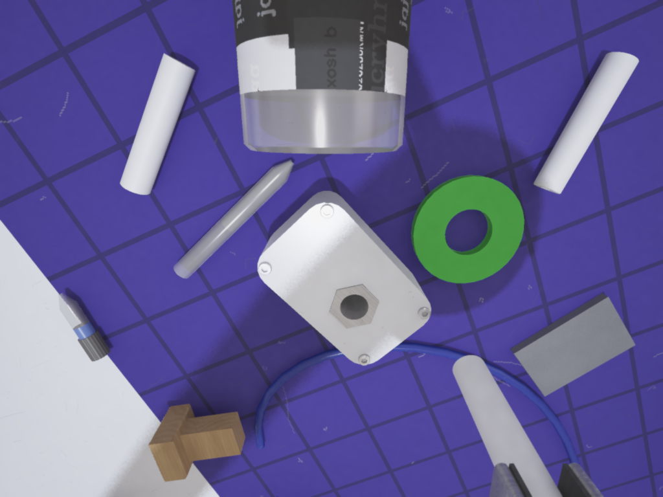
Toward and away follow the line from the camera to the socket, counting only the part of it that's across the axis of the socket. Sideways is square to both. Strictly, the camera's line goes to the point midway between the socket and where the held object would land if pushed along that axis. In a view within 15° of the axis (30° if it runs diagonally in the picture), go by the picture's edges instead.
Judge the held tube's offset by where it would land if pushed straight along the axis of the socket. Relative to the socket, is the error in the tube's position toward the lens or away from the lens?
Away from the lens
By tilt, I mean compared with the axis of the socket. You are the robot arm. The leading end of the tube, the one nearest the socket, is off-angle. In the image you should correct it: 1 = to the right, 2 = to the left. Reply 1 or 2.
2
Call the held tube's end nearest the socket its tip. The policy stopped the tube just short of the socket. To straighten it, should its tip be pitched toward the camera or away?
Its tip should be pitched away from the camera.
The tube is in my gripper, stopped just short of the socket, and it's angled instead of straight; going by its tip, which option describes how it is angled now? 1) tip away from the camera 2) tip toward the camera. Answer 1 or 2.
2
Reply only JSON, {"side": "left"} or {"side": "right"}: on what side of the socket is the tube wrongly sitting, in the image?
{"side": "right"}
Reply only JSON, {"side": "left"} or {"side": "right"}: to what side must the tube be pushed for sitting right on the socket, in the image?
{"side": "left"}
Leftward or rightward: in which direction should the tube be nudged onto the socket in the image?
Leftward
